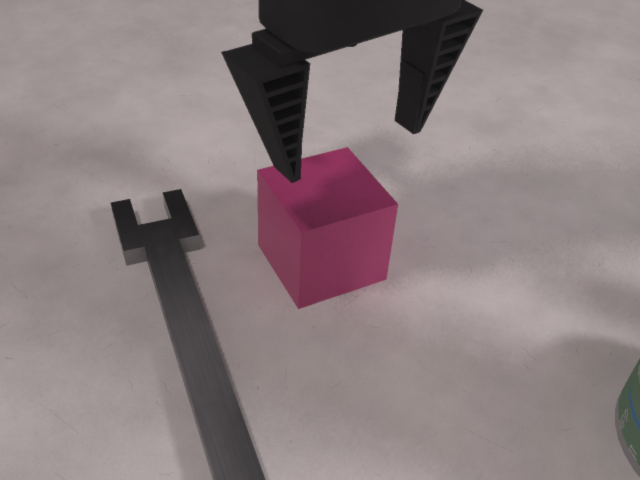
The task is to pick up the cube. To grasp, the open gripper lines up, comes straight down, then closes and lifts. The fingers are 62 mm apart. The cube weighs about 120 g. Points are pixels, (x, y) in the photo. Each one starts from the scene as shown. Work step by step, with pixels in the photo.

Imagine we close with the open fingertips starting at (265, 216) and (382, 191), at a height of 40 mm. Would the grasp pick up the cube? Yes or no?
Way in: clear.
The fingers overlap it by 10 mm from their tips.
Width at the pads: 51 mm
Once gripped, the pads press on it about 5° from head-on.
Weight: about 120 g
Center of mass: (323, 226), 0 mm horizontally from the middle of where it's gripped
The pads can hold that.
Answer: Yes

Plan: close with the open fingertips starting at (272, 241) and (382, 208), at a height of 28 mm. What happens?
Way in: clear.
The fingers overlap it by 22 mm from their tips.
Width at the pads: 50 mm
Once gripped, the pads press on it head-on.
Weight: about 120 g
Center of mass: (323, 226), 3 mm horizontally from the middle of where it's gripped
The pads can hold that.
Answer: It's held firmly, and lifts cleanly.

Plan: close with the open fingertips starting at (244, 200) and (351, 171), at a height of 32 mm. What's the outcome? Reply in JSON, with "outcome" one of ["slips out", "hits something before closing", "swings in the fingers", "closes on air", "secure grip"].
Way in: clear.
The fingers overlap it by 18 mm from their tips.
Width at the pads: 50 mm
Once gripped, the pads press on it head-on.
Weight: about 120 g
Center of mass: (323, 226), 24 mm horizontally from the middle of where it's gripped
The pads can hold that.
Answer: {"outcome": "secure grip"}

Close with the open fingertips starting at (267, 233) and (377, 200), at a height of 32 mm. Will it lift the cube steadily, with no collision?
Way in: clear.
The fingers overlap it by 19 mm from their tips.
Width at the pads: 50 mm
Once gripped, the pads press on it head-on.
Weight: about 120 g
Center of mass: (323, 226), 1 mm horizontally from the middle of where it's gripped
The pads can hold that.
Answer: Yes.

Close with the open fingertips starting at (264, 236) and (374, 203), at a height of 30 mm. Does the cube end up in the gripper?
Way in: clear.
The fingers overlap it by 21 mm from their tips.
Width at the pads: 50 mm
Once gripped, the pads press on it head-on.
Weight: about 120 g
Center of mass: (323, 226), 1 mm horizontally from the middle of where it's gripped
The pads can hold that.
Answer: Yes.

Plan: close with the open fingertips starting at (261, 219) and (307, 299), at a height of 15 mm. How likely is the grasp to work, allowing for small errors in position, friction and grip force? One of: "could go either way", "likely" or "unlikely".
Way in: clear.
The fingers overlap it by 35 mm from their tips.
Width at the pads: 50 mm
Once gripped, the pads press on it head-on.
Weight: about 120 g
Center of mass: (323, 226), 24 mm horizontally from the middle of where it's gripped
The pads can hold that.
Answer: likely
